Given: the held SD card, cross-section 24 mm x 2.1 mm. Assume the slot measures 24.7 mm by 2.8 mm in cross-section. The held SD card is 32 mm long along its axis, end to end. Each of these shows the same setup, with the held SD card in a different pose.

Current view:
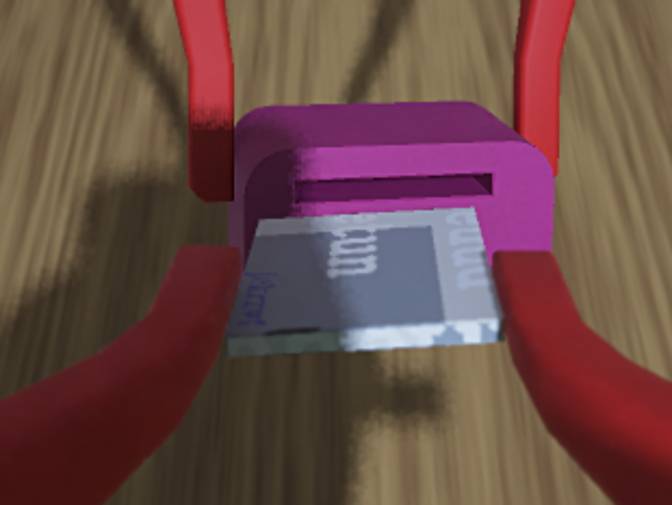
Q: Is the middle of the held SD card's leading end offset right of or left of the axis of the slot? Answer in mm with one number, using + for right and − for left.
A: -6.0
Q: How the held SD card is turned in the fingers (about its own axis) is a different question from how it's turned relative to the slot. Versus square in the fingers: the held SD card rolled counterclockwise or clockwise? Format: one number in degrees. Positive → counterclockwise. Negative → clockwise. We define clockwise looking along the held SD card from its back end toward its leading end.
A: +4
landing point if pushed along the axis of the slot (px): [348, 190]
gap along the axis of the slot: 12.3 mm

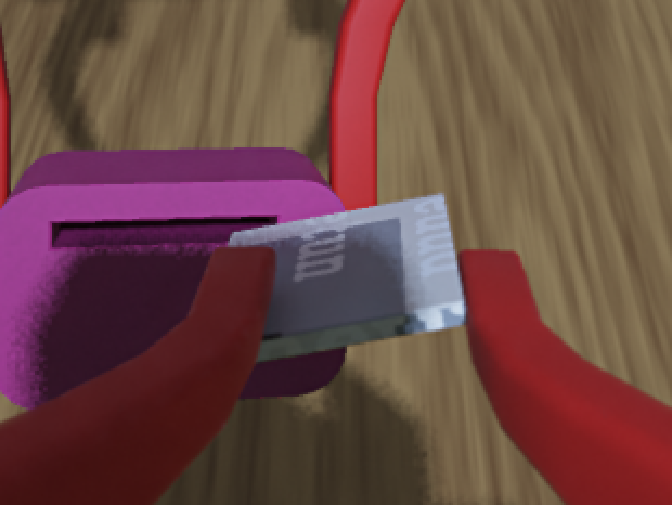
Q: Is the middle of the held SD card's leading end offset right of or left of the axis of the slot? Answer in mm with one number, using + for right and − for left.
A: +19.0
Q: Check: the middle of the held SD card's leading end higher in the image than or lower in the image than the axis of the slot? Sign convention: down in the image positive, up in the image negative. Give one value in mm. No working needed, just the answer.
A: -0.9
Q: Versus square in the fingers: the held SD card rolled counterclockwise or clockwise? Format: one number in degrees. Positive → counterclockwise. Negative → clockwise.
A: +12
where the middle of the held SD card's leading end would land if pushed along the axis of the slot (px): [336, 217]
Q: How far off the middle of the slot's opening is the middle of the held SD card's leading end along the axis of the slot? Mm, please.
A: Can't tell exactly when looking along the axis: probably 0 to 15 mm. A side view would settle it.
